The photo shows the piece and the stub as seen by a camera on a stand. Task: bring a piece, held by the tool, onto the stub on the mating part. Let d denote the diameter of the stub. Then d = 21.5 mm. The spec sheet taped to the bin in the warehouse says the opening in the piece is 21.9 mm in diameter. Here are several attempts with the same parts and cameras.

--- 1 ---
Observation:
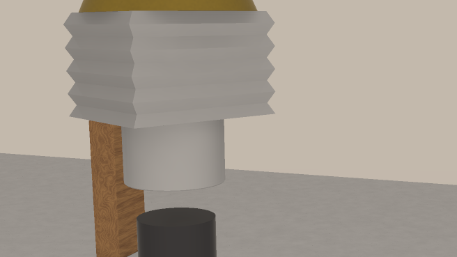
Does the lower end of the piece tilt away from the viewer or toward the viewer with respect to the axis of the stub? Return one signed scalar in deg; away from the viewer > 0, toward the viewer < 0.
0

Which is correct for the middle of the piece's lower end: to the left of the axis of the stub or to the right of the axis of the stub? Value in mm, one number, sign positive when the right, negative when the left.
0.0

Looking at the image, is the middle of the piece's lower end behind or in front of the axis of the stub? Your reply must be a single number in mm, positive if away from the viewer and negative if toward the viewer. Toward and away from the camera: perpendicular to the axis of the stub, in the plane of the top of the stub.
0.0

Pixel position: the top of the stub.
(176, 216)

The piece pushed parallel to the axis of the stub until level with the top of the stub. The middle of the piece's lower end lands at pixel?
(176, 216)

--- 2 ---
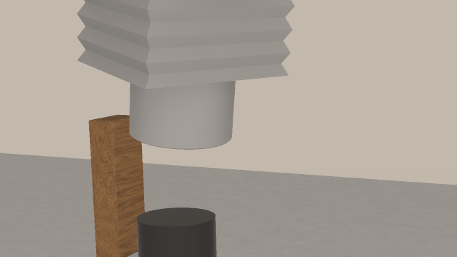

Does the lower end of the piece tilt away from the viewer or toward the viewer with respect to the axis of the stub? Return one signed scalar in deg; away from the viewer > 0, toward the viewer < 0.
9

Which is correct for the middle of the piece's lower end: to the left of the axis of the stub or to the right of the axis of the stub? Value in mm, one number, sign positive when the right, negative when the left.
2.0

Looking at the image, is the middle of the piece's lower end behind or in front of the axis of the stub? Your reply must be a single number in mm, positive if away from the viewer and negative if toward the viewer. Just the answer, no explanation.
-0.3

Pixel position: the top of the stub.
(176, 216)

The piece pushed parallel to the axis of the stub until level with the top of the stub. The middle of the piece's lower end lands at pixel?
(183, 216)

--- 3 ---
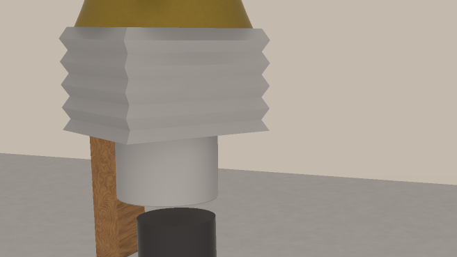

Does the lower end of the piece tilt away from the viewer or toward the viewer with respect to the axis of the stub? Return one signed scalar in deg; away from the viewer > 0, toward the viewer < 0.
0

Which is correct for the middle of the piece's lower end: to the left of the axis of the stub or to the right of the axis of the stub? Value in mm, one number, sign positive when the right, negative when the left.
-2.1

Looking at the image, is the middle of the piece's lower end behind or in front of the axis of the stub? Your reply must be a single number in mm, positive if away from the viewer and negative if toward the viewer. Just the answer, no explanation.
-0.7

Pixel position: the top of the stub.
(176, 216)

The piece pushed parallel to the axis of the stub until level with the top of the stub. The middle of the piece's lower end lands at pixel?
(168, 217)

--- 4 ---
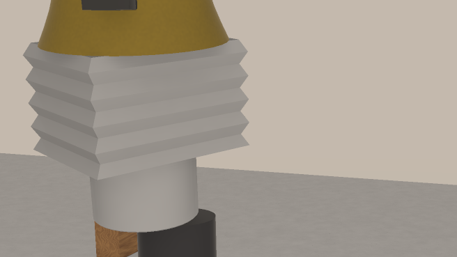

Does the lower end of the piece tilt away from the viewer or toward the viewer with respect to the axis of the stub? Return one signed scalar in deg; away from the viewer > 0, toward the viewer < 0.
7

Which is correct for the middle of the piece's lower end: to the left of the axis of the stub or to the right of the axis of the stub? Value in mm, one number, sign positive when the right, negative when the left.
-7.9

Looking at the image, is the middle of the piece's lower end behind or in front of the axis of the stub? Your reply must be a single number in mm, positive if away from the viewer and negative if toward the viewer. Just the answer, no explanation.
-8.0

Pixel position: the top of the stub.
(176, 216)

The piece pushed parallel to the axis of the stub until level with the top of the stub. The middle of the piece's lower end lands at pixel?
(146, 225)

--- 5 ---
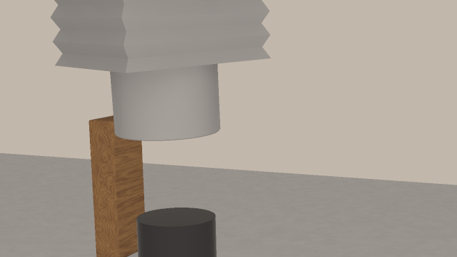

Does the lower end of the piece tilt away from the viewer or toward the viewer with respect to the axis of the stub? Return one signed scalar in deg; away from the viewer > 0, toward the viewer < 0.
2

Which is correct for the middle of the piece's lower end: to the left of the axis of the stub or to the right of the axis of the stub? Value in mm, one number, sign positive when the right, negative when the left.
-1.4

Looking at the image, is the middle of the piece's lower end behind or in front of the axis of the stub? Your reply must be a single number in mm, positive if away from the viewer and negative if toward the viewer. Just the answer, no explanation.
-5.4

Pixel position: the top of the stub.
(176, 216)

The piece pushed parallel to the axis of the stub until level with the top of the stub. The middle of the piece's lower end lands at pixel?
(171, 221)

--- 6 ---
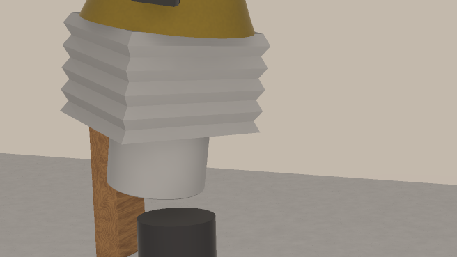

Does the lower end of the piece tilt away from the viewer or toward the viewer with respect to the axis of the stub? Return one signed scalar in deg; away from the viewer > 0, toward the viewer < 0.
7

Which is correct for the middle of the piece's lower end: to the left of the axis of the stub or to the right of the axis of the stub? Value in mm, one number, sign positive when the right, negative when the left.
-5.2

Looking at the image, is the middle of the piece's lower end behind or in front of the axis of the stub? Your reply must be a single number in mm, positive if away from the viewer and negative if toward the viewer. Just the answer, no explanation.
8.4

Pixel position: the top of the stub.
(176, 216)

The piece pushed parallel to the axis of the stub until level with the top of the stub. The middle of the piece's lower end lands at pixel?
(157, 210)
